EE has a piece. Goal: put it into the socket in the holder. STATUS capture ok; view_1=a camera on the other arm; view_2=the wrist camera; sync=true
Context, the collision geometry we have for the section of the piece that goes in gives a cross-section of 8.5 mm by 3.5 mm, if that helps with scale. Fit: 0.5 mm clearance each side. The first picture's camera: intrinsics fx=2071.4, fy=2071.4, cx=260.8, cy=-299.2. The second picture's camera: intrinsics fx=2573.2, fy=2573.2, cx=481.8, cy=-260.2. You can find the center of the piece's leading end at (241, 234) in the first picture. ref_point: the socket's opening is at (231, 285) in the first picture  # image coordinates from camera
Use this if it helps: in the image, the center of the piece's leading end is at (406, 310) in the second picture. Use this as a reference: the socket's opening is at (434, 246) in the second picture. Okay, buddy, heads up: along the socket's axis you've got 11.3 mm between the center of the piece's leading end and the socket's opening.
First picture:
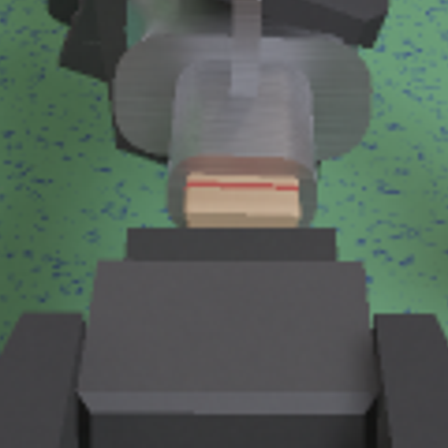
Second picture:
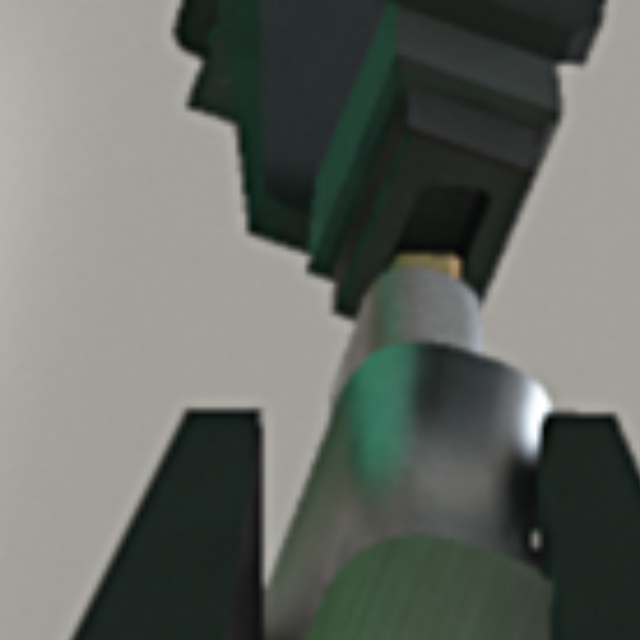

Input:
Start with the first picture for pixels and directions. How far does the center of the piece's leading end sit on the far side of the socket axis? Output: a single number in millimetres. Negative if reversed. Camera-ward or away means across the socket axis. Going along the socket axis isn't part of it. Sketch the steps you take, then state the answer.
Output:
The first picture: tip at (241, 234), socket at (231, 285)
The second picture: tip at (406, 310), socket at (434, 246)
Let g be the gap along the axis, d the offset away from the first picture's camera, and s the offset to the right in the first picture
s ≈ 0.7 mm
In the first picture it looks 3.6 mm out along the axis: 0.47 g - 0.88 d = 3.6
In the second picture it looks -1.6 mm across the axis (right is positive): -0.94 d + 0.35 s = -1.6
Solving: g = 11.3 mm, d = 2.0 mm
So: +2.0
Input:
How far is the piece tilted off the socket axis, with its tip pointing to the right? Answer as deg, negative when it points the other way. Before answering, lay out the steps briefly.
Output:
Tip at (241, 234)
30 mm back along its center line: (243, 73)
If it were straight, that would be at (243, 73)
The difference has a component of 0.0 px to the left
At about 11.49 px/mm, that's 0.0 / 11.49 = 0.0 mm
Its tail end leans asin(0.0 / 30) = 0° that way
So: 0
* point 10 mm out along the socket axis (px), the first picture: (232, 217)
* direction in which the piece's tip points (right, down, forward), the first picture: [0.00, 0.21, -0.98]
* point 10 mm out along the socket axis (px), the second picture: (433, 320)
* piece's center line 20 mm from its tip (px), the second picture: (401, 489)
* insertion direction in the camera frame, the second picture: [-0.02, -0.25, 0.97]
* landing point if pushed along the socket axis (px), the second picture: (408, 227)
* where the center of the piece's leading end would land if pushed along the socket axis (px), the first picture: (240, 312)
